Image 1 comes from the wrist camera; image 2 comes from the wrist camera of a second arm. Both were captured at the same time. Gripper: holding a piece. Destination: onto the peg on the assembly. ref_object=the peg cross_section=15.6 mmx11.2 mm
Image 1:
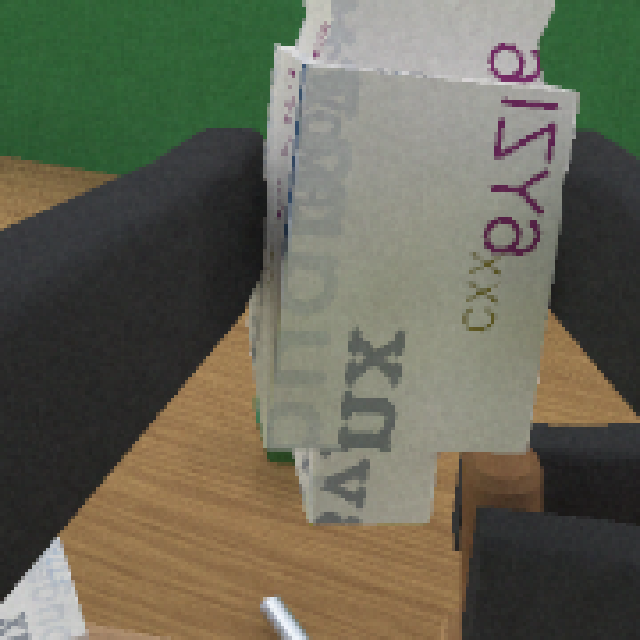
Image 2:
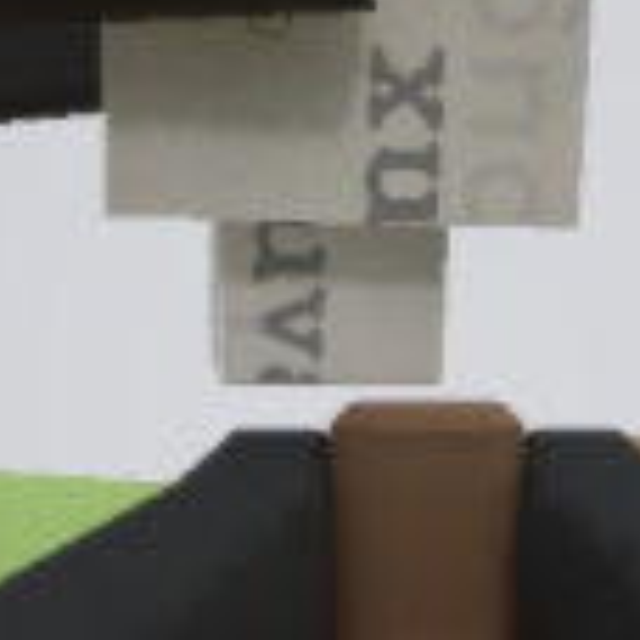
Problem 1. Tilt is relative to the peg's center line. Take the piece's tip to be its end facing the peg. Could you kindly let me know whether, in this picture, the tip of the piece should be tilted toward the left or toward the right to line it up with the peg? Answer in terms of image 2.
The tip should be tilted toward the right.
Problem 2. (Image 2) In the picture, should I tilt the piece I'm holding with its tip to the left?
No
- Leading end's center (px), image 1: (356, 482)
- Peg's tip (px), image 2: (426, 402)
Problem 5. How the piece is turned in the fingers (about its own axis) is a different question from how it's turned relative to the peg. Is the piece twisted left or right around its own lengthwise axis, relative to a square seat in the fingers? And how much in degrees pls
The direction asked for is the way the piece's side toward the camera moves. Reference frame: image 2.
12 degrees right
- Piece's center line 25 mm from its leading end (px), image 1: (378, 304)
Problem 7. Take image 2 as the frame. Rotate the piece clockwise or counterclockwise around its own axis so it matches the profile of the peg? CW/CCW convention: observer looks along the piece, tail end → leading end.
Clockwise
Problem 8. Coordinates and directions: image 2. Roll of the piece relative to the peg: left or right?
Right
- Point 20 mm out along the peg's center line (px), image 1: (505, 325)
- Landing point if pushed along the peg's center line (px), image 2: (322, 384)
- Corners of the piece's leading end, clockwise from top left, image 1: (291, 445), (398, 447), (431, 525), (306, 526)
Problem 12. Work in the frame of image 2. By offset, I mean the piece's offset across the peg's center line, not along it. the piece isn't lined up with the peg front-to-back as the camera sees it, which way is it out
back, away from the camera
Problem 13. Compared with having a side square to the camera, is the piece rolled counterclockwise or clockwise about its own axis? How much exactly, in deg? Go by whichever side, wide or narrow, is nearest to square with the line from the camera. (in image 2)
8 degrees counterclockwise
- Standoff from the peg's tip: 0.1 cm
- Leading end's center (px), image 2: (322, 369)
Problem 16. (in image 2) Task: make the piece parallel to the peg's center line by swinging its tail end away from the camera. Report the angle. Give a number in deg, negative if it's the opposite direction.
7
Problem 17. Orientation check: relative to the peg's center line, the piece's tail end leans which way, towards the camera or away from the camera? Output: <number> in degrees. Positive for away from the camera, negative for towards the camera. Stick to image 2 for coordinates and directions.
-7
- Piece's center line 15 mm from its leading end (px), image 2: (326, 207)
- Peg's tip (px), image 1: (502, 455)
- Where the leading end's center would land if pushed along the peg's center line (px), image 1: (357, 492)
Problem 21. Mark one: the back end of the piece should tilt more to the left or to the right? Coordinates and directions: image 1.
left
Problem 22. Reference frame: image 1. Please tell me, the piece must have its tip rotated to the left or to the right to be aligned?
To the right.
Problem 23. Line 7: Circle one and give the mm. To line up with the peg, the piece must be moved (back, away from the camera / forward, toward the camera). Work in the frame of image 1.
Back, away from the camera, 11 mm
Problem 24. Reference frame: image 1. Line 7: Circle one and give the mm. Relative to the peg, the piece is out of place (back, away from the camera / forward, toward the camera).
Forward, toward the camera, 11 mm
